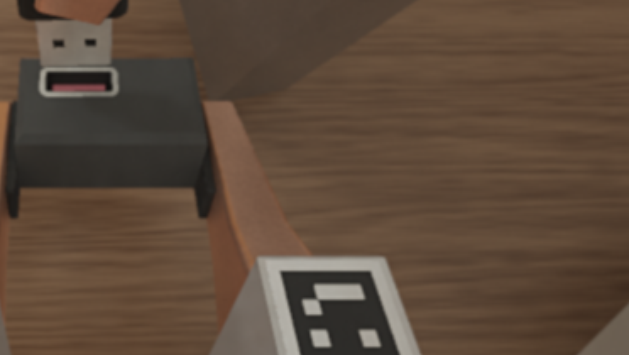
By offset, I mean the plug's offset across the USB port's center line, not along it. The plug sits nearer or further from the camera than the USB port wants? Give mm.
Nearer, 1.4 mm.
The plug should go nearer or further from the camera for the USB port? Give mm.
Further, 1.4 mm.
